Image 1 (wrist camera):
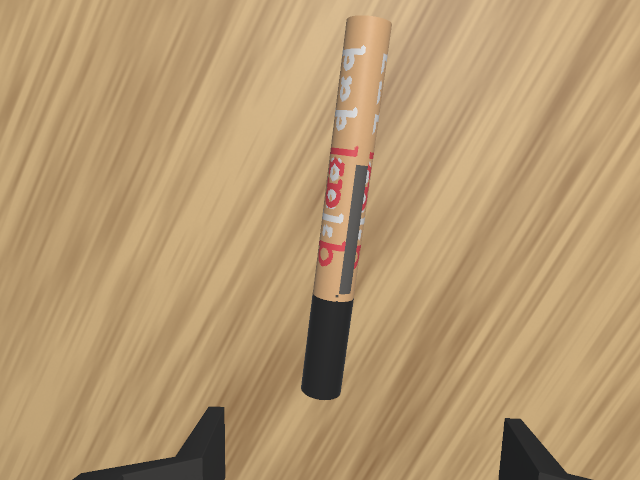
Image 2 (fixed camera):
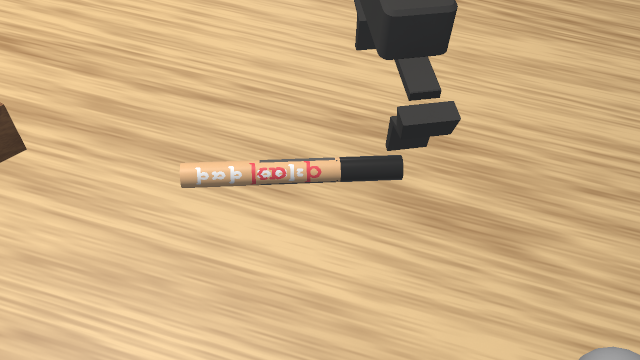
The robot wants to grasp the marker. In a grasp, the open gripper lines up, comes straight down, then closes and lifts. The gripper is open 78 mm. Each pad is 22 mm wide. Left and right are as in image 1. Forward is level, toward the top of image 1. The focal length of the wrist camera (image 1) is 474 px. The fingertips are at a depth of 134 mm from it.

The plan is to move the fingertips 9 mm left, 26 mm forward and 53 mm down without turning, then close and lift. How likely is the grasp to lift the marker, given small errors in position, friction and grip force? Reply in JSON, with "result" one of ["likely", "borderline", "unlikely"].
{"result": "borderline"}
